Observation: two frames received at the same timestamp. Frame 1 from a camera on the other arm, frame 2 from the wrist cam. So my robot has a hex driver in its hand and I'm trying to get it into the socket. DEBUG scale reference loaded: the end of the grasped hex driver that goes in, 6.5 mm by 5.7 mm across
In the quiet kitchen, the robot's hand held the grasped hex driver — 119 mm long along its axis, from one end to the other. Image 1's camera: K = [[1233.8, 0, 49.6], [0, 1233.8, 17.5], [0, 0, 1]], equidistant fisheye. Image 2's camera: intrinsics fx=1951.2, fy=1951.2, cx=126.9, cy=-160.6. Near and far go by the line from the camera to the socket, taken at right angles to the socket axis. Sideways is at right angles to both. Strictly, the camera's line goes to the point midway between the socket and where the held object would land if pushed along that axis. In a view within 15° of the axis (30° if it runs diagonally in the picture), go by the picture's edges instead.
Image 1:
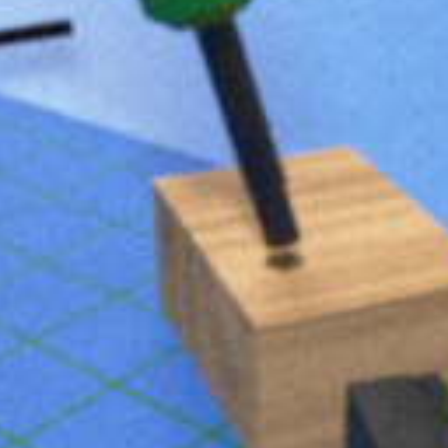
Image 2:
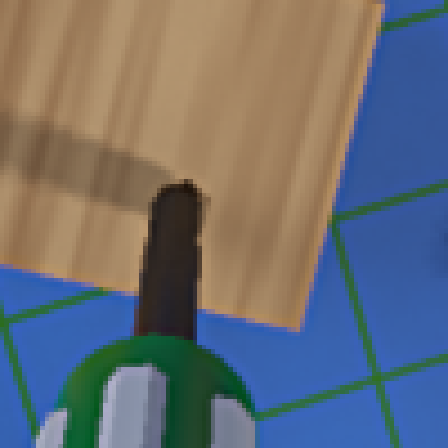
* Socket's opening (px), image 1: (284, 261)
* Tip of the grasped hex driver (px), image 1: (283, 240)
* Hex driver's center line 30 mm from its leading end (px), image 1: (229, 70)
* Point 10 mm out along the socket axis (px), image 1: (284, 205)
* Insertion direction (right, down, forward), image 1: [0.08, 0.95, 0.29]
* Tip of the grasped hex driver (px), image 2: (176, 211)
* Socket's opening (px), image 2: (181, 208)
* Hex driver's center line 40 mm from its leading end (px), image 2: (157, 409)
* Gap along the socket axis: 3 mm
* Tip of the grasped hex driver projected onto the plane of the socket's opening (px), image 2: (173, 204)
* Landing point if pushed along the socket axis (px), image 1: (283, 258)
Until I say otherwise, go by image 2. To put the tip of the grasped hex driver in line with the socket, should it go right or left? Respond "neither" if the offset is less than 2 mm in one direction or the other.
neither
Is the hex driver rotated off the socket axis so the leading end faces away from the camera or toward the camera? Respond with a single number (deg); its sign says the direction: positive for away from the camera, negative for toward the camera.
-8
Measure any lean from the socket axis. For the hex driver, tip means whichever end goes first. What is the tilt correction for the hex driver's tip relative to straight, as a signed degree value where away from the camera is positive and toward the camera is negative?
+8°
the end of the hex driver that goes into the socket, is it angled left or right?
right
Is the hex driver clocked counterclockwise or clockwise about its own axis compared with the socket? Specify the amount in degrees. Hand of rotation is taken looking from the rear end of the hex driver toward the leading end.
Counterclockwise, 15°
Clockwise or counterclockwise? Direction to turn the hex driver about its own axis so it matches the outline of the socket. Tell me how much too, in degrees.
Clockwise, 15°
